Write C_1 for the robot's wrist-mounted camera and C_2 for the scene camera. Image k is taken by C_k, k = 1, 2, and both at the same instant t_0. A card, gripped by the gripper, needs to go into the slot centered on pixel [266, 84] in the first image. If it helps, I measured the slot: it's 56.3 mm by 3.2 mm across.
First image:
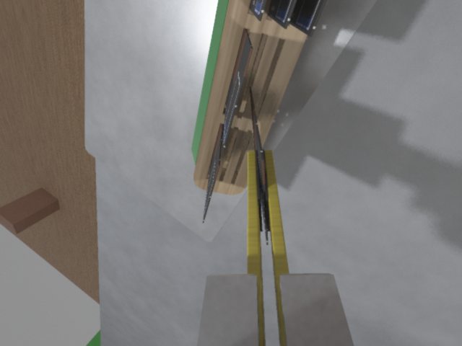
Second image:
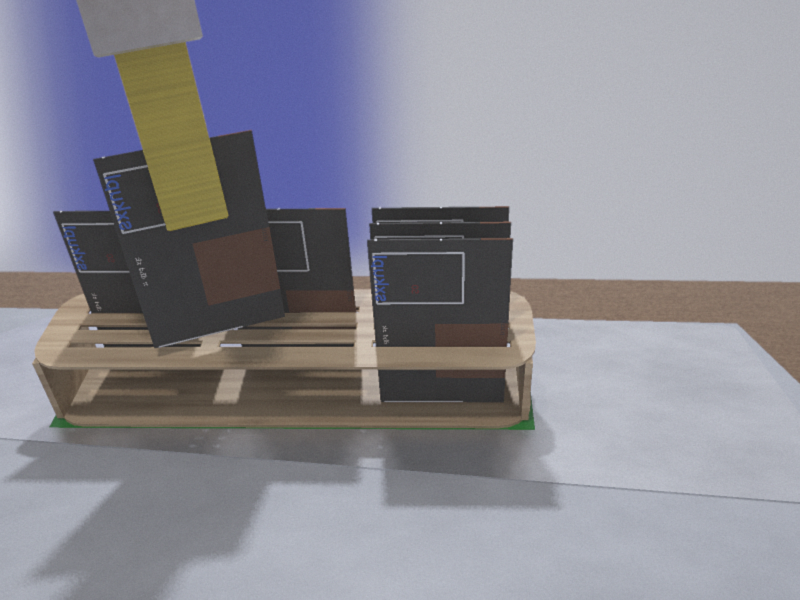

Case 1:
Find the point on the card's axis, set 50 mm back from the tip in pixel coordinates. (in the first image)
[258, 162]
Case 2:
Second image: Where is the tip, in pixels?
[221, 332]
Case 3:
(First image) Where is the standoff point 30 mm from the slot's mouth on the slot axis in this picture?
[272, 101]
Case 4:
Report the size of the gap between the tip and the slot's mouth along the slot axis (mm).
5.1 mm
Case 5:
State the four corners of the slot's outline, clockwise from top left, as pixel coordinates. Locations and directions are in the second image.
[220, 341], [354, 340], [353, 346], [218, 346]
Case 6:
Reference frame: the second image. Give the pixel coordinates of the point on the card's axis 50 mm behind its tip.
[195, 231]
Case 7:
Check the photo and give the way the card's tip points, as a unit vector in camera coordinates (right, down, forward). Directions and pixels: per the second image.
[0.04, 0.78, 0.62]
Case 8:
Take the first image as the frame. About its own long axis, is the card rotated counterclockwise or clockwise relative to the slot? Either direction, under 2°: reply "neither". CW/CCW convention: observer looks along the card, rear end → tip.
Counterclockwise
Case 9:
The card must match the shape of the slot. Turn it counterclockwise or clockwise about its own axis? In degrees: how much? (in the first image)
Clockwise, 22°
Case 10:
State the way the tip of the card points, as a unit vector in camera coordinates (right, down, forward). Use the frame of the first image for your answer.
[0.01, -0.62, 0.79]
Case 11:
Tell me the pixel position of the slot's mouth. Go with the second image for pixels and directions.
[286, 343]
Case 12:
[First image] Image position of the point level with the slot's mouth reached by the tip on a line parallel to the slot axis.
[252, 119]
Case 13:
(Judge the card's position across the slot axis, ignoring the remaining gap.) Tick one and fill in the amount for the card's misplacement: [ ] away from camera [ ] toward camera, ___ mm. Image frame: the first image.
Away from camera, 22.3 mm
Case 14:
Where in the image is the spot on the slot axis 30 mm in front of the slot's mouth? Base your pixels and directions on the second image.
[275, 286]
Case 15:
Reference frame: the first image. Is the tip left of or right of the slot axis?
Left
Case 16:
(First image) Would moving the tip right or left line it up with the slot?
Right
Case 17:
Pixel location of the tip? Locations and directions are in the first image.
[252, 122]
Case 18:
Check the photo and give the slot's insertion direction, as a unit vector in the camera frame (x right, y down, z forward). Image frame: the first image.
[0.01, -0.62, 0.79]
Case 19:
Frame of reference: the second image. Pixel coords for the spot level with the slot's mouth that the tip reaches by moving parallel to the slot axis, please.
[223, 341]
